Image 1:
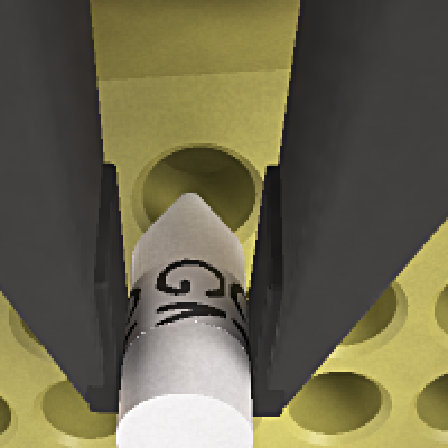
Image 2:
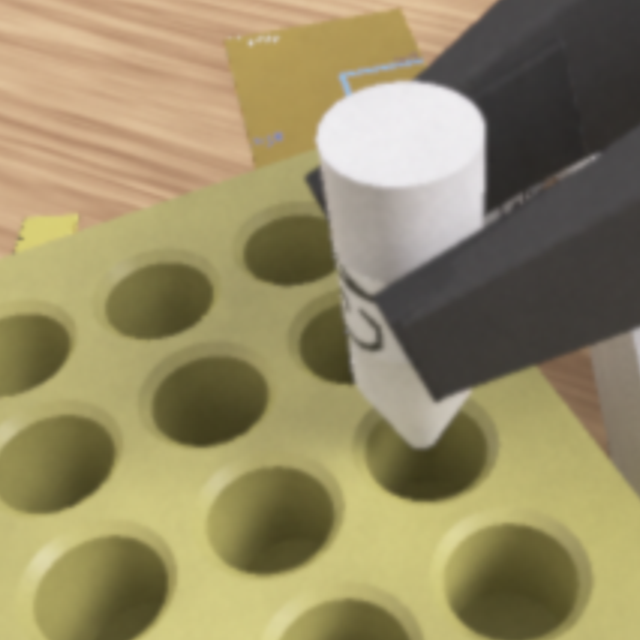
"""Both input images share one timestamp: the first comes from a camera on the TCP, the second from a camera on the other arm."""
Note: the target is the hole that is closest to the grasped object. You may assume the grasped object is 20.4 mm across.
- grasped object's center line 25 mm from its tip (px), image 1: (187, 286)
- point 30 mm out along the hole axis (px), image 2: (417, 322)
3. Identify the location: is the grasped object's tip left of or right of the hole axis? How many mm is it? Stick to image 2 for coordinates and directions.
0.6 mm left
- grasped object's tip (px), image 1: (189, 203)
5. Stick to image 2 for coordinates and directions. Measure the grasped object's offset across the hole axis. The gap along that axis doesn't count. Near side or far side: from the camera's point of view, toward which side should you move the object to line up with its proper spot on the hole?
Near side
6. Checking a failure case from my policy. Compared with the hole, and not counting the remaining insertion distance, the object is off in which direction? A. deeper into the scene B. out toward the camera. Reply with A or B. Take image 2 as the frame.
A
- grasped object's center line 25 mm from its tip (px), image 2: (414, 337)
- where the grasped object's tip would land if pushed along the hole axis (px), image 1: (189, 203)
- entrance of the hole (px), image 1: (198, 203)
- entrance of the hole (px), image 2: (425, 443)
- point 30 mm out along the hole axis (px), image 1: (197, 304)
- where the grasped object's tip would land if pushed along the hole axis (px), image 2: (421, 437)
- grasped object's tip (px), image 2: (421, 436)
